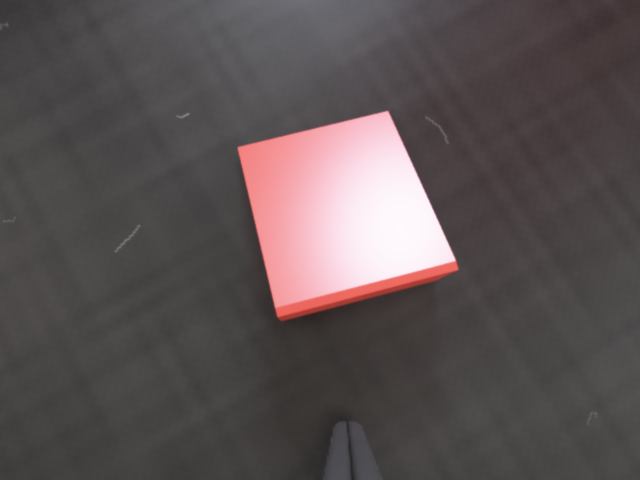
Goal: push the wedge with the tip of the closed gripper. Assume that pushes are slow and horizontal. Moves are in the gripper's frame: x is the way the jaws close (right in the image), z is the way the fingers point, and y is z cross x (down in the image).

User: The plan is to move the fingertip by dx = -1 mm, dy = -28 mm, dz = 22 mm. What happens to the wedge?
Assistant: It slides along with almost no turn.
